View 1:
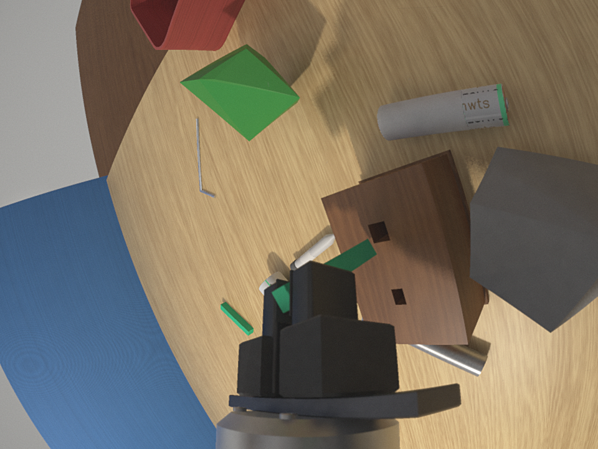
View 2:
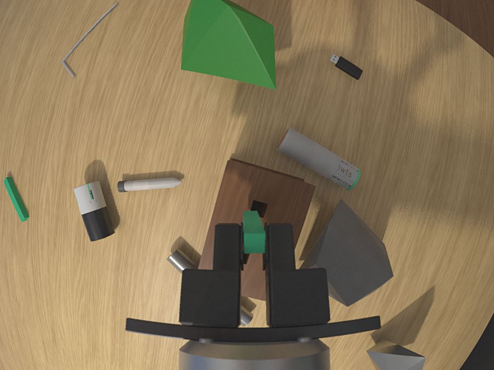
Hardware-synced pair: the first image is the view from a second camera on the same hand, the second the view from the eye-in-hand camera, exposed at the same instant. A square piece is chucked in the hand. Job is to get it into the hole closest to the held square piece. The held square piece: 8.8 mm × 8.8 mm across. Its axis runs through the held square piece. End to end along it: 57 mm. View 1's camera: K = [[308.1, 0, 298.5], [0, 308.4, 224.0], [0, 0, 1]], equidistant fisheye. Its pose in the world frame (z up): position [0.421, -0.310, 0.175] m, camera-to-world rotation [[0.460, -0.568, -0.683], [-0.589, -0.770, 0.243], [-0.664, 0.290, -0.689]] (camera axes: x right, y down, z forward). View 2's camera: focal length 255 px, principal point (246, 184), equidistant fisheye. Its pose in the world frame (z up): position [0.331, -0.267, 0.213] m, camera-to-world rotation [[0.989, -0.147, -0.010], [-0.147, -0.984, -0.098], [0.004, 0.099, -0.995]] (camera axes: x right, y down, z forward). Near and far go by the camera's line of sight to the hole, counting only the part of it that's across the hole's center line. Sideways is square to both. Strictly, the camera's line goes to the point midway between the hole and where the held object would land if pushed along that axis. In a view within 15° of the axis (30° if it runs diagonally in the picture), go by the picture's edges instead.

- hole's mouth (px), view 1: (378, 232)
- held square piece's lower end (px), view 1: (366, 249)
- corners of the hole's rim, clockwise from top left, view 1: (367, 225), (384, 220), (390, 240), (373, 243)
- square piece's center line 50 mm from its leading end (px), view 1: (296, 292)
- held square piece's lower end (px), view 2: (250, 217)
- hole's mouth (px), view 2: (258, 209)
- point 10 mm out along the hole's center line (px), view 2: (259, 212)
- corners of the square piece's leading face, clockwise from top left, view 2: (243, 210), (257, 210), (256, 224), (243, 224)
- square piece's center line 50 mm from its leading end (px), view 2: (253, 239)
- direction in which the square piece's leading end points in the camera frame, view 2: [-0.02, -0.06, 1.00]
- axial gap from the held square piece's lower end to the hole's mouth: 8.6 mm
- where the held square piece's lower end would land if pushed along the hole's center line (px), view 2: (249, 214)
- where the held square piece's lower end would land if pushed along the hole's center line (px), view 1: (374, 243)
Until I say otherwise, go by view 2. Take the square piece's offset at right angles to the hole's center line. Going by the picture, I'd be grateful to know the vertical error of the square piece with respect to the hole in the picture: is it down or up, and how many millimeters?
Down, 3.8 mm
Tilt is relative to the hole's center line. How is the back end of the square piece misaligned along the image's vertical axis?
Tilted up
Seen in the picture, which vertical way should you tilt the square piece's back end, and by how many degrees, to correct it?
Down, 2.1°
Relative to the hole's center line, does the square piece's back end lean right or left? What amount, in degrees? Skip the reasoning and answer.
right, 1.1 degrees
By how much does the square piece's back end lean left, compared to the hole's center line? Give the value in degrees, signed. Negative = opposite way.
-1.1
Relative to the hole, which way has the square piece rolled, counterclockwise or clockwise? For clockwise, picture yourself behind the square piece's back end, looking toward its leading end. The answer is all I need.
counterclockwise
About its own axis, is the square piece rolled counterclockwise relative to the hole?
yes
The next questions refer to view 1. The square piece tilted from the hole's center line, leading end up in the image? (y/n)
no
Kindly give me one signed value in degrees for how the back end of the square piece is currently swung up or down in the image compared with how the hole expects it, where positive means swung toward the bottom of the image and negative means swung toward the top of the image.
-2.0°
